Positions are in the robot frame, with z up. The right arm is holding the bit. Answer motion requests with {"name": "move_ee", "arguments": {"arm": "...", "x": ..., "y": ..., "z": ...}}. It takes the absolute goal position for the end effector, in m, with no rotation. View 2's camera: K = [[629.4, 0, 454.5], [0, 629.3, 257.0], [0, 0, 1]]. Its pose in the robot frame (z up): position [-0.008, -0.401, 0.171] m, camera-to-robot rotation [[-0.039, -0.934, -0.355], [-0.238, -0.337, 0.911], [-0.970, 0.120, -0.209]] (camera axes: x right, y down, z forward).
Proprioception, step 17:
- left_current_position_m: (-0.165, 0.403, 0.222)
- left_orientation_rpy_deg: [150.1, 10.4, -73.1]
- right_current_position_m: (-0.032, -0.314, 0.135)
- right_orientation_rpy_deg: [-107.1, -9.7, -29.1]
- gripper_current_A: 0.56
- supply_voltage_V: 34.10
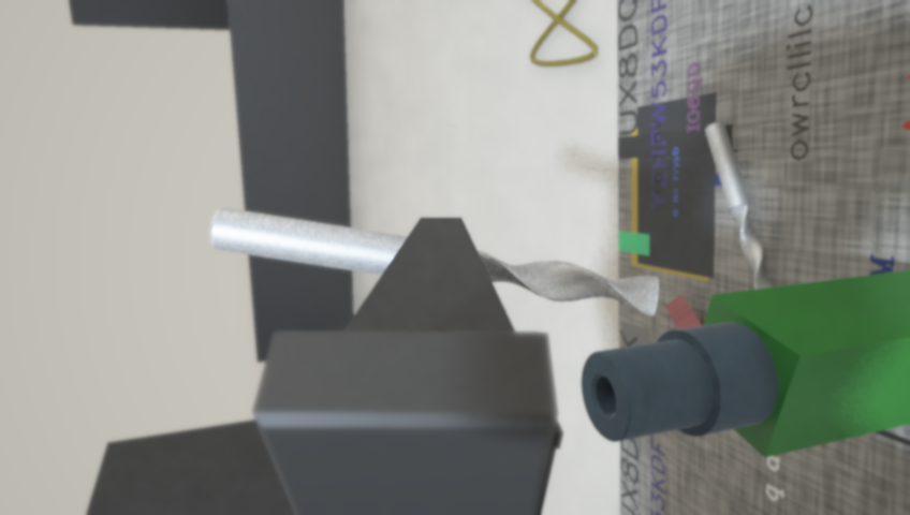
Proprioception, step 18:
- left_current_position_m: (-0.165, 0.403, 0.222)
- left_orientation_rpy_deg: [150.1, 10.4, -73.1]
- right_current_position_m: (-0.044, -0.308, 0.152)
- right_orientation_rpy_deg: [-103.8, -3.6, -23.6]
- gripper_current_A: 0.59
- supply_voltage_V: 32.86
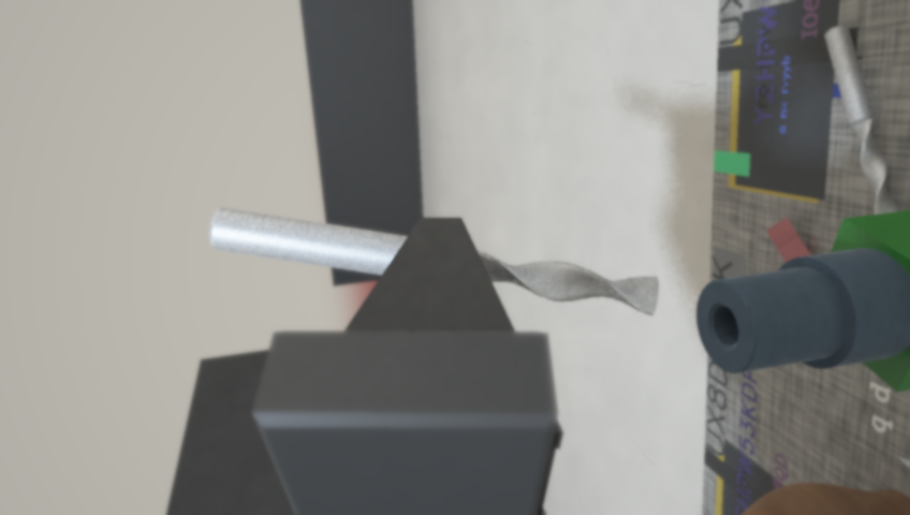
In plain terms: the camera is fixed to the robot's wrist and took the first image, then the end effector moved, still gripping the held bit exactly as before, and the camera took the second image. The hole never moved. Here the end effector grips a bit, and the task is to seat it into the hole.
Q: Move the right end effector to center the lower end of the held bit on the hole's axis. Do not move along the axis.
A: {"name": "move_ee", "arguments": {"arm": "right", "x": -0.055, "y": -0.302, "z": 0.152}}
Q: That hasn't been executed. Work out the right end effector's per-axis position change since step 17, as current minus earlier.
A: (-0.012, 0.006, 0.017)
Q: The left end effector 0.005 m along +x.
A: {"name": "move_ee", "arguments": {"arm": "left", "x": -0.160, "y": 0.403, "z": 0.222}}
